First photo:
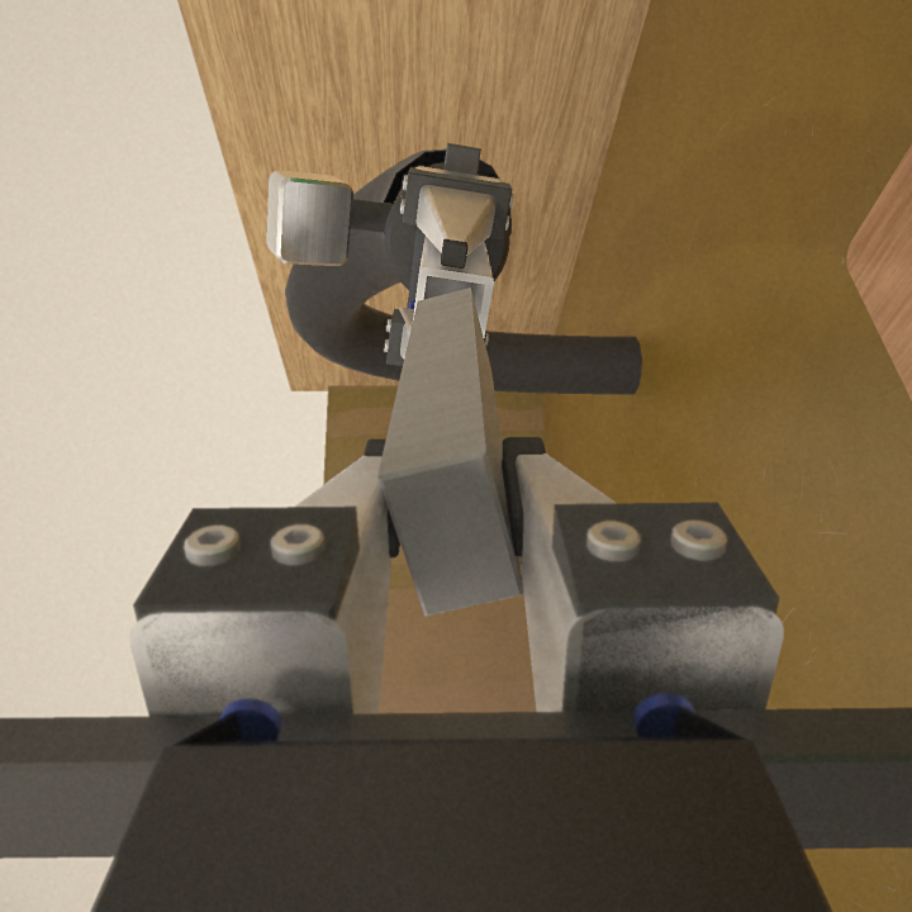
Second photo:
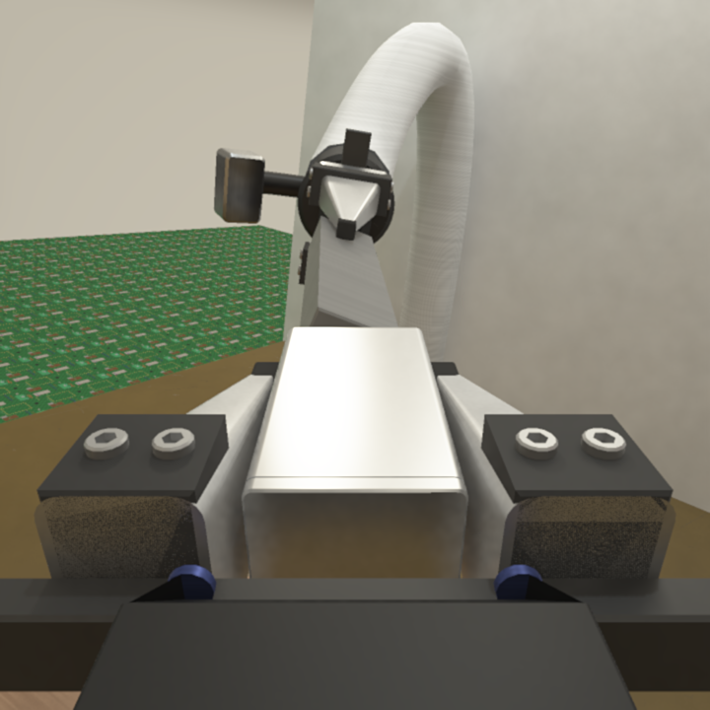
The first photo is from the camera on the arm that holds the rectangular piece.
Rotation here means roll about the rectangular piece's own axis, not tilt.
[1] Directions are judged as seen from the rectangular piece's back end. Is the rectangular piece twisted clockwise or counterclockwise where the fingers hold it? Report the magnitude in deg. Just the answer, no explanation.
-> 14° counterclockwise
